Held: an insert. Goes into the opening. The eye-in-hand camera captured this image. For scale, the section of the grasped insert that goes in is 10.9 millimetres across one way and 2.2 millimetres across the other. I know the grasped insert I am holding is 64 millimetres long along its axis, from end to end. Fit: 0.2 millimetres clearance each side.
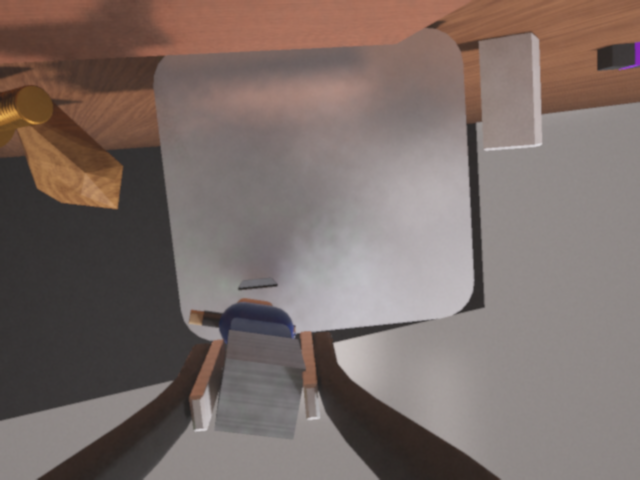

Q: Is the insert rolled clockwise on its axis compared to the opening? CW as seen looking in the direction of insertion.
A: yes
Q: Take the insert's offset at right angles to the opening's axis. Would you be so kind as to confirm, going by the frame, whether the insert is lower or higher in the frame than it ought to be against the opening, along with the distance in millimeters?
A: Lower, 2.6 mm
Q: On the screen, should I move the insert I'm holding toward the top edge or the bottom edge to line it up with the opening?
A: top
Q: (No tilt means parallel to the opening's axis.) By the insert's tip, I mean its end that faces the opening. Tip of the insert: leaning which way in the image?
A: Left
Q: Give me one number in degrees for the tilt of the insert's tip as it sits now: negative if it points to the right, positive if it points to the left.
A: +3°
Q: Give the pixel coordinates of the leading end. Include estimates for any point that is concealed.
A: [255, 302]
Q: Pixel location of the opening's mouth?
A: [257, 283]
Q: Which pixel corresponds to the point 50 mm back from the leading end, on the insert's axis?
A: [258, 368]
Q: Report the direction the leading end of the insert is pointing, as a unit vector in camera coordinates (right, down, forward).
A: [-0.12, -0.14, 0.98]
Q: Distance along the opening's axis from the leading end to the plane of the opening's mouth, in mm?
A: Can't tell exactly from nearly end-on: about 6 to 24 mm. A look from the side would help.
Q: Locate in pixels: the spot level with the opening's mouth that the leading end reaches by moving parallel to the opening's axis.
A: [257, 292]
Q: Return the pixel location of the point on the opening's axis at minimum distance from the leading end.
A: [256, 293]
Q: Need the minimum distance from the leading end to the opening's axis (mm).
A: 2.6 mm
